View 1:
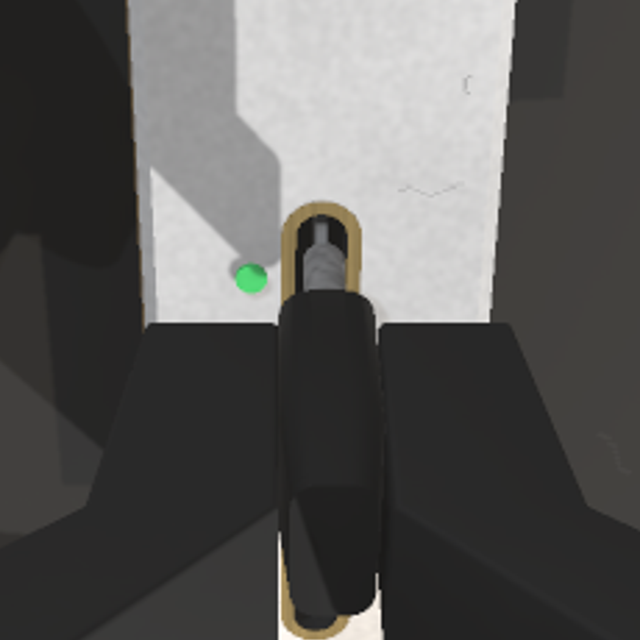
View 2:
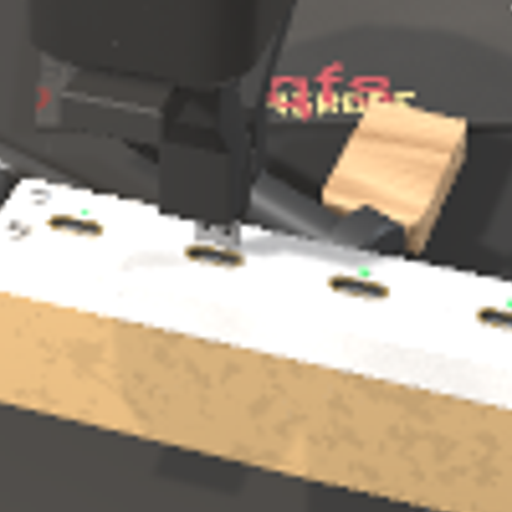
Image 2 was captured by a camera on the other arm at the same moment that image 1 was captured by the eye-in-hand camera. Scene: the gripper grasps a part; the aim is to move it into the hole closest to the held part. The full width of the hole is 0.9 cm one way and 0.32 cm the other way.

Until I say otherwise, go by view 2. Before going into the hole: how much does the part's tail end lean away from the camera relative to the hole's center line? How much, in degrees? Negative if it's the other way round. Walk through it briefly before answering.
If it were straight, the part would be seen about 54° from end-on
It's seen about 54° from end-on
Its tail end leans 54 - 54 = 0°
=> 0

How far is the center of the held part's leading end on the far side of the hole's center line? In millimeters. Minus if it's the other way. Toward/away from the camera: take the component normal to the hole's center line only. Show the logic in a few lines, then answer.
View 2: tip at (216, 241), hole at (214, 256)
View 1: tip at (322, 299), hole at (321, 276)
Let g be the gap along the axis, d the offset away from view 2's camera, and s the offset to the right in view 2
s ≈ 0.3 mm
In view 2 it looks 2.6 mm out along the axis: 0.8 g + 0.6 d = 2.6
In view 1 it looks 0.1 mm across the axis (right is positive): -0.97 d - 0.23 s = 0.1
Solving: g = 3.4 mm, d = -0.2 mm
=> -0.2
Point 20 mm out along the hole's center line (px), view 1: (328, 467)
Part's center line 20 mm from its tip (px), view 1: (331, 500)
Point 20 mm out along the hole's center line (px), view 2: (218, 160)
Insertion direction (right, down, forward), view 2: [-0.02, 0.87, 0.49]
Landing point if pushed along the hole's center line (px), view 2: (216, 256)
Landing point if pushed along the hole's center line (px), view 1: (321, 272)
